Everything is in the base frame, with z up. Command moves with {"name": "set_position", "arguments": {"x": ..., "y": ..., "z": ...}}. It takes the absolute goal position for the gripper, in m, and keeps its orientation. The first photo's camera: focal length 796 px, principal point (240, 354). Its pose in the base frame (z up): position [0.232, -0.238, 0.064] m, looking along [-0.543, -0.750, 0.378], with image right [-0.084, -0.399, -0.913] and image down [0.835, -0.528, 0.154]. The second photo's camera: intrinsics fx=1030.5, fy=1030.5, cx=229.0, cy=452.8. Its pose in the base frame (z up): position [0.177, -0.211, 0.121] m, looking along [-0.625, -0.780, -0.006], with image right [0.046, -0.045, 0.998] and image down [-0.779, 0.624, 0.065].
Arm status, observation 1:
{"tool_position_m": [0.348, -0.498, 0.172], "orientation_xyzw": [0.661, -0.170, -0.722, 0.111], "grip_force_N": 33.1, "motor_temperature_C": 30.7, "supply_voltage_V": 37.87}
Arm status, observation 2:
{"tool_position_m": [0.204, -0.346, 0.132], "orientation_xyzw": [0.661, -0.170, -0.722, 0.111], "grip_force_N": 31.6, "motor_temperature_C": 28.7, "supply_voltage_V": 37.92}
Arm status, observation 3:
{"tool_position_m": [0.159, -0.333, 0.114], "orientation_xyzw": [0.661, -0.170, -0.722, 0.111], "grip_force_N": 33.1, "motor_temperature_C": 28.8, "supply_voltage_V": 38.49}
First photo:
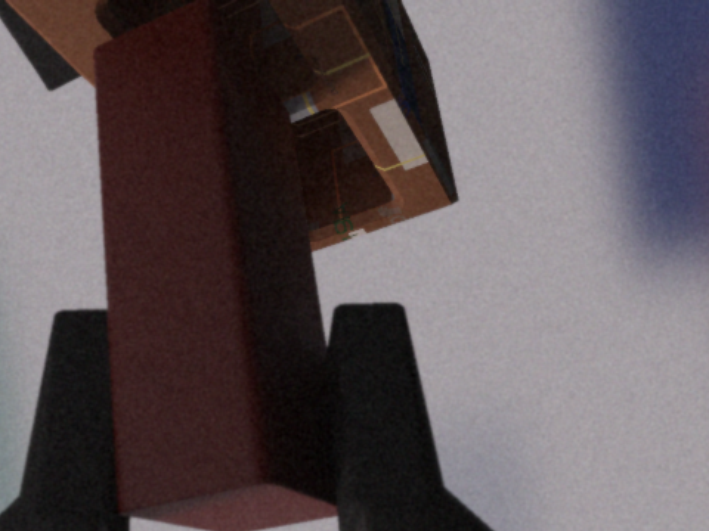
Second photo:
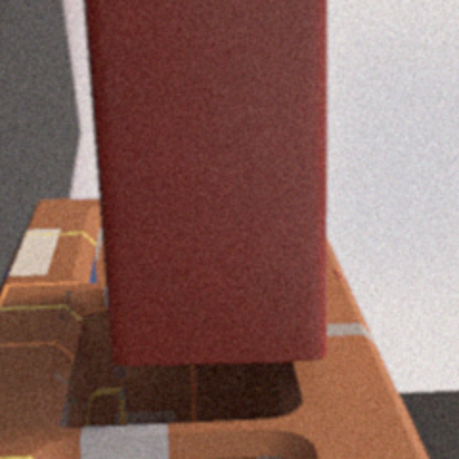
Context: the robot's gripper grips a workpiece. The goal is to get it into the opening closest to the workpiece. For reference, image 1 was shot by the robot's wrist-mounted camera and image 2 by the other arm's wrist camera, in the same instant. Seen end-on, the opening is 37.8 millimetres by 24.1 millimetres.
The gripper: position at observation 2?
[0.204, -0.346, 0.132]
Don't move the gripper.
{"name": "set_position", "arguments": {"x": 0.159, "y": -0.333, "z": 0.114}}
